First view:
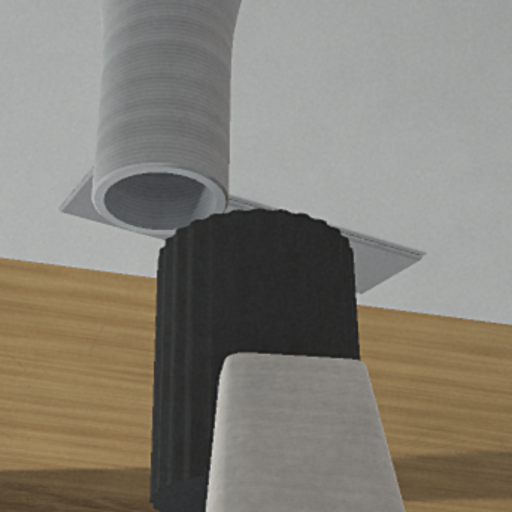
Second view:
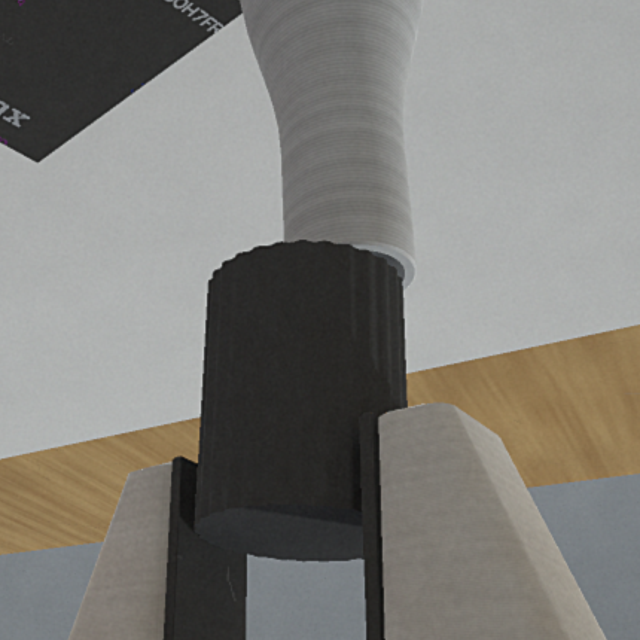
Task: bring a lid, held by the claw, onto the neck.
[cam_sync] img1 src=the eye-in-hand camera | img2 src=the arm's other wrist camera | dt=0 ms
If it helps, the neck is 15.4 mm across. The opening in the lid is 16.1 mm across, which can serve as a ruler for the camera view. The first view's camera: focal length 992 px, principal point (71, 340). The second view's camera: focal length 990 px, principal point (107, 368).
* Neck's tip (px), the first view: (159, 202)
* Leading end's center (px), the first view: (253, 260)
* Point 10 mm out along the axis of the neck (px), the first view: (155, 282)
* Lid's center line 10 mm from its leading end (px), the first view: (255, 343)
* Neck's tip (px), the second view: (350, 278)
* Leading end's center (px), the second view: (303, 290)
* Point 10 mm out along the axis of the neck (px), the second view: (355, 353)
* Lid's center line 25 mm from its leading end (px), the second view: (301, 511)
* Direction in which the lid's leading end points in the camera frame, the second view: [0.09, -0.91, 0.41]
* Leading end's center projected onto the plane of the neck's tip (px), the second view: (301, 240)
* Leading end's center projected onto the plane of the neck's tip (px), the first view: (254, 208)

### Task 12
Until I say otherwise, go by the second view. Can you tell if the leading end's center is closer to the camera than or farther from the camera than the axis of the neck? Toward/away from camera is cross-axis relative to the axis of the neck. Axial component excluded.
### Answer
Closer

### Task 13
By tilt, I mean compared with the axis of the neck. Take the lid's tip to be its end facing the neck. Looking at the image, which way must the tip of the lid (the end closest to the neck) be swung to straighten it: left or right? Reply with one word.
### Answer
left

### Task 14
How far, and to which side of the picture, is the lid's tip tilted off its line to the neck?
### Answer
2.6° to the right

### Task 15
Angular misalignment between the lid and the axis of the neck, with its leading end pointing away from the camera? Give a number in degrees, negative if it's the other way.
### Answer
-0.8
